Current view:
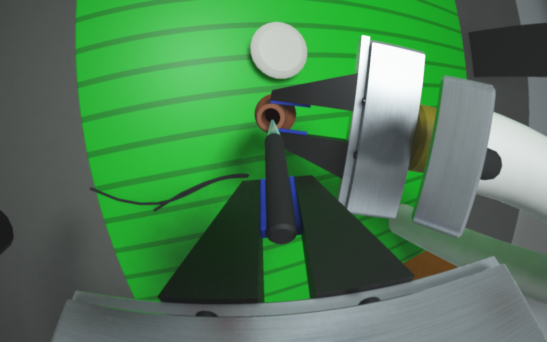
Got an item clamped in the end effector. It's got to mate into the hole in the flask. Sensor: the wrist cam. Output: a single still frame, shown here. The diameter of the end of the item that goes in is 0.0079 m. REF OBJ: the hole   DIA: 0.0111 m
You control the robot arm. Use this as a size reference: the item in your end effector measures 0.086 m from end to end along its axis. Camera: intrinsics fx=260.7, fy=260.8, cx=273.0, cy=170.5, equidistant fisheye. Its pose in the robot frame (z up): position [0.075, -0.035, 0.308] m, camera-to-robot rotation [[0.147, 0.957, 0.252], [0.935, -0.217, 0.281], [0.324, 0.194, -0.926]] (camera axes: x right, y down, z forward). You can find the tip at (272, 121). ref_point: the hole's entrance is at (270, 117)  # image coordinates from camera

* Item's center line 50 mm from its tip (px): (276, 170)
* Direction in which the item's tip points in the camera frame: [-0.04, -0.56, 0.83]
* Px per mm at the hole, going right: 1.7
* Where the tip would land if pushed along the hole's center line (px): (272, 120)
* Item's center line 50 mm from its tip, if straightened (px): (262, 131)

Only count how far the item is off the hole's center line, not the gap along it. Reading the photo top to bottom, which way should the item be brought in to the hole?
Toward the top

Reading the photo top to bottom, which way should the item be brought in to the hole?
Toward the top

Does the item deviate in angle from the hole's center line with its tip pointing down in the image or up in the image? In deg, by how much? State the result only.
Up, 19°

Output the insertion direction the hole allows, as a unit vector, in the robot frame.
[0.00, 0.40, -0.92]

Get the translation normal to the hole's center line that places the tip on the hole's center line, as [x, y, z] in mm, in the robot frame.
[-2.0, -0.7, -0.3]

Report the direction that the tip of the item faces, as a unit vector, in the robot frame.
[-0.33, 0.32, -0.89]

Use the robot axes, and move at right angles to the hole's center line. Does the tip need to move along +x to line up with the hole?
No
